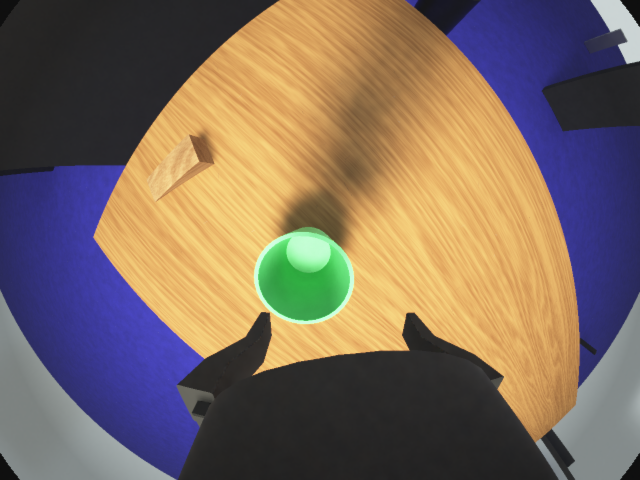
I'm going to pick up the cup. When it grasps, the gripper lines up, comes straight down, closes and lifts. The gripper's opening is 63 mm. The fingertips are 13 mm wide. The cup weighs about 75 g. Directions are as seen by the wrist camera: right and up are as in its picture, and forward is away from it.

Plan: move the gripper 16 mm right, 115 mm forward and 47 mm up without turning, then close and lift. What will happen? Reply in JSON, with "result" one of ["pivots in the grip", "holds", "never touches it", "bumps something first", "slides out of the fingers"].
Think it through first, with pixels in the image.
Open fingertips: (312, 231) and (379, 232)
Their height above the table: 64 mm
Way in: a finger hits the cup at (311, 233).
Answer: {"result": "bumps something first"}

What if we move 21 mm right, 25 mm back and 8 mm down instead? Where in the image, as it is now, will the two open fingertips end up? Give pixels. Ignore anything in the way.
(315, 368) and (464, 355)

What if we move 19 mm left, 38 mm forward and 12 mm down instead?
(254, 320) and (354, 323)

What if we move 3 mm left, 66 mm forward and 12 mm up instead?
(284, 277) and (370, 278)

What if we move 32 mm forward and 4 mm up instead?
(281, 300) and (387, 301)
